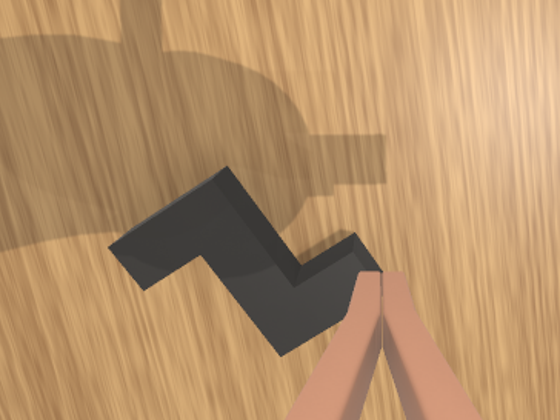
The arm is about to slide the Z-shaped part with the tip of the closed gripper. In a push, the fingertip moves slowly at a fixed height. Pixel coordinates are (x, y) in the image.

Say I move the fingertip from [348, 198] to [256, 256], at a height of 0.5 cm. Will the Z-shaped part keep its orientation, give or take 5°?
Yes.
